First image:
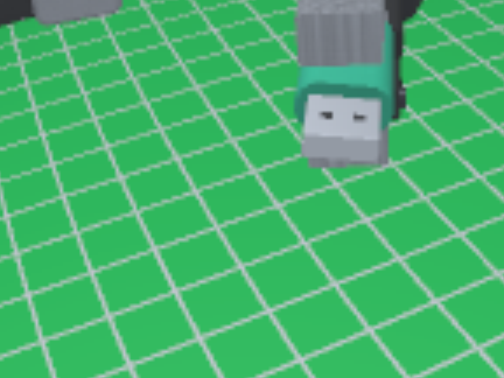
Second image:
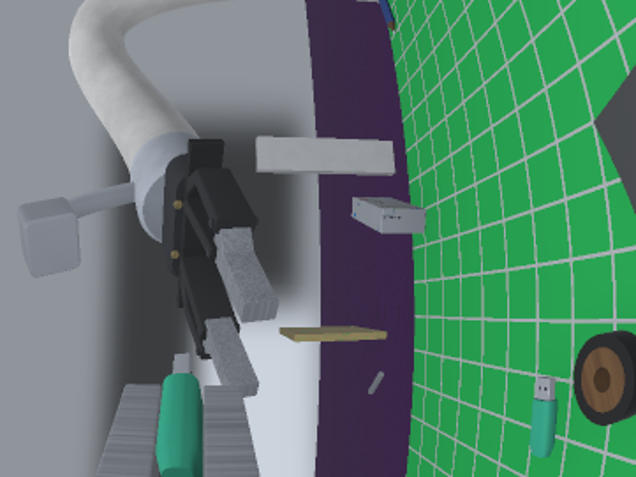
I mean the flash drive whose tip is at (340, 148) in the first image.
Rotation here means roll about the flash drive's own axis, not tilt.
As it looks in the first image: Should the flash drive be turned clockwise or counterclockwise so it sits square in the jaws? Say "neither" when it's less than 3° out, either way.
Counterclockwise

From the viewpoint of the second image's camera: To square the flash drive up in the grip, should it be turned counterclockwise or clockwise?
Clockwise

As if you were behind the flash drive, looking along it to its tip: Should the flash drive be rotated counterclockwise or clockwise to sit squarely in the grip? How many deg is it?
Clockwise, 8°

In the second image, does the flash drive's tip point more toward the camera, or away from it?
Away

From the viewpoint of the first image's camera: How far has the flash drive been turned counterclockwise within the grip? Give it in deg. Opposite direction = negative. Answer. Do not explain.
-8
